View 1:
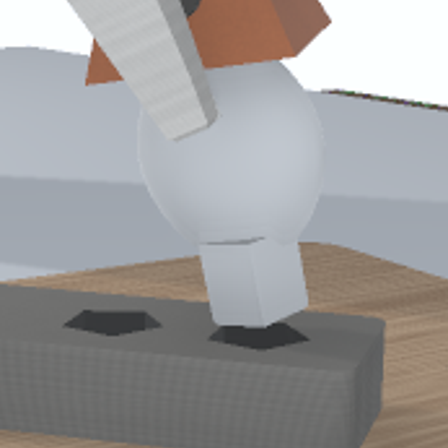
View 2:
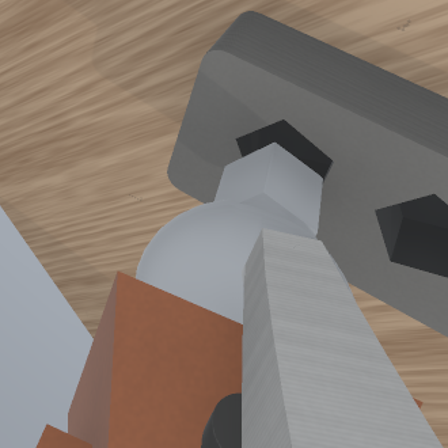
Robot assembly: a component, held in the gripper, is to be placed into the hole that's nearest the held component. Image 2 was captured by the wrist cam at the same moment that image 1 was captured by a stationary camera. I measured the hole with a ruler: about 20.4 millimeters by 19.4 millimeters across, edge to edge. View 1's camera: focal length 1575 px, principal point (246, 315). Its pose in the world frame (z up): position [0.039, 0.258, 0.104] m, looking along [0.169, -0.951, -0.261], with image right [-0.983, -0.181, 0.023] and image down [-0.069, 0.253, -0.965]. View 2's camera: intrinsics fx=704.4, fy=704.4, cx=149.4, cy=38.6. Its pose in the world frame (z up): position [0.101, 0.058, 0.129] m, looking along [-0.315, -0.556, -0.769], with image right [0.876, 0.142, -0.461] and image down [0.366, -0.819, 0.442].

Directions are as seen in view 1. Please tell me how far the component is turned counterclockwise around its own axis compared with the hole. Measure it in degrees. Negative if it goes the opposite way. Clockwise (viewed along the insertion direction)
-1

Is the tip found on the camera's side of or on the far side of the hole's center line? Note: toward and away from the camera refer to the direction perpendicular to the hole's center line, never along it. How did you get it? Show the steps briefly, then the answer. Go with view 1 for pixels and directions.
View 1: tip at (260, 311), hole at (258, 335)
View 2: tip at (273, 182), hole at (283, 163)
Let g be the gap along the axis, d the offset away from view 1's camera, and s the offset to the right in view 1
s ≈ 0.4 mm
In view 1 it looks 4.7 mm out along the axis: 0.96 g + 0.27 d = 4.7
In view 2 it looks 4.3 mm out along the axis: 0.66 g + 0.72 d + 0.22 s = 4.3
Solving: g = 4.4 mm, d = 1.8 mm
Answer: far side

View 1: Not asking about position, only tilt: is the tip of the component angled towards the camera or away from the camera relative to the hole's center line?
away

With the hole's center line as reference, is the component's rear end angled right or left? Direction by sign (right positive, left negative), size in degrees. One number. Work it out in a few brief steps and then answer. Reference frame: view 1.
Tip at (260, 311)
50 mm back along its center line: (213, 62)
If it were straight, that would be at (267, 55)
The difference has a component of 53.3 px left
At about 5.29 px/mm, that's 53.3 / 5.29 = 10.1 mm
Its rear end leans asin(10.1 / 50) = 12° that way, so its tip points right
Answer: -12
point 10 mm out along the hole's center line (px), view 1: (259, 285)
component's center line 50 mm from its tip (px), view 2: (229, 396)
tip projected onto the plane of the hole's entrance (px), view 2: (280, 169)
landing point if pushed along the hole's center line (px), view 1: (260, 332)

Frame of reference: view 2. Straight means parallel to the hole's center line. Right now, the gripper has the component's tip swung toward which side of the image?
Left

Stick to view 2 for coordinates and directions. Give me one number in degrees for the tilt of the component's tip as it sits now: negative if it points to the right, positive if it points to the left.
+10°
